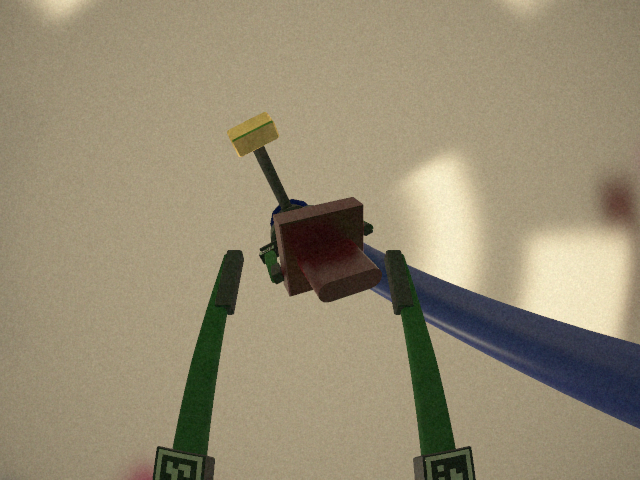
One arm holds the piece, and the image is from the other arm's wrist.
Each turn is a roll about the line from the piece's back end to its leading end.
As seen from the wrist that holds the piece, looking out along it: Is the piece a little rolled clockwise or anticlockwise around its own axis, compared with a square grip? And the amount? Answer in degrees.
18° anticlockwise
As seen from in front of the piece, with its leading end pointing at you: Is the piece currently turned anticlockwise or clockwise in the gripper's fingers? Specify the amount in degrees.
18° clockwise
